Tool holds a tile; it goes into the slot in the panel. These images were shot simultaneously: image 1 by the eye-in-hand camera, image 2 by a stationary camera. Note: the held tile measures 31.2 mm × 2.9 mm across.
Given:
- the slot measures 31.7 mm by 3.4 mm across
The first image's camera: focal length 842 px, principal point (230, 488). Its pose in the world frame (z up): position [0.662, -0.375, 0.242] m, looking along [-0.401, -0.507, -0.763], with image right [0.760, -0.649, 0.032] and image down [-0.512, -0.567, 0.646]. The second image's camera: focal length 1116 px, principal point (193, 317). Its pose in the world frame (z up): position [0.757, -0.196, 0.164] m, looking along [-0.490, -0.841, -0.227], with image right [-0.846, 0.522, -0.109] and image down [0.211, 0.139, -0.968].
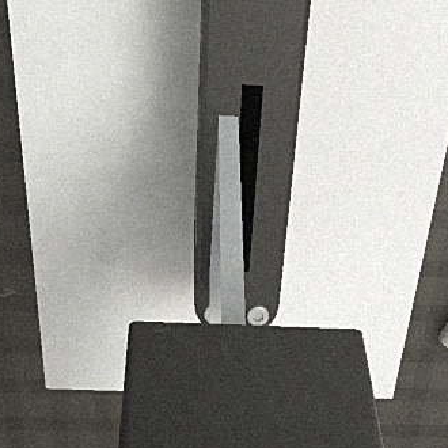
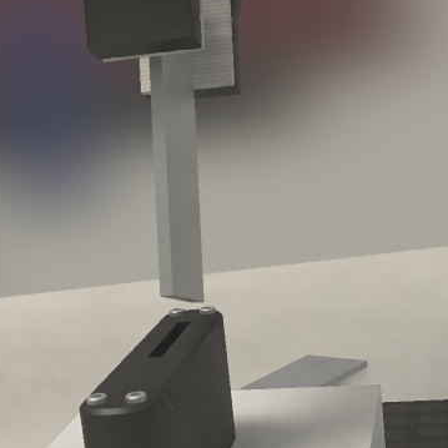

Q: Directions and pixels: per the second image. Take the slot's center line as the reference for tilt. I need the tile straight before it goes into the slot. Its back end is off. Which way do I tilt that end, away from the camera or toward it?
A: Toward the camera.
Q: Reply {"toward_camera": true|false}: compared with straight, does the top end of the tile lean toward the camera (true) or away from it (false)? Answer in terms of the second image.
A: {"toward_camera": false}
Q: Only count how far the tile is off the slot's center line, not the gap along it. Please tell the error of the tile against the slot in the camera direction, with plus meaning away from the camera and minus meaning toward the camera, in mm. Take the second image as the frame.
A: -1 mm
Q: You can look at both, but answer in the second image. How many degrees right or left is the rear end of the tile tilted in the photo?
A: 4° right.
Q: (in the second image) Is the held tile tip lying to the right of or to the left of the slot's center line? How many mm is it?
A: Right, 4 mm
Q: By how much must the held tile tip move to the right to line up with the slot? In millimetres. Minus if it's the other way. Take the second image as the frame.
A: -4
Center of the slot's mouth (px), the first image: (245, 184)
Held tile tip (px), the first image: (222, 204)
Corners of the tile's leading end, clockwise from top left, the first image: (218, 114), (238, 115), (225, 278), (209, 277)
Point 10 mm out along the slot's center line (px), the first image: (248, 207)
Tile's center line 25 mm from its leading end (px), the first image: (224, 315)
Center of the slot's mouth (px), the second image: (170, 338)
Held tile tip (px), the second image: (183, 299)
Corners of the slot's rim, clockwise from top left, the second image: (178, 322), (191, 321), (161, 356), (146, 357)
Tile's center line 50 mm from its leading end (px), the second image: (173, 88)
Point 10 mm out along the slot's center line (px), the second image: (165, 297)
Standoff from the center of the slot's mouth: 9 mm
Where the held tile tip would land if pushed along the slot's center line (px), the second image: (187, 337)
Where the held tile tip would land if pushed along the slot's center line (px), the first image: (221, 183)
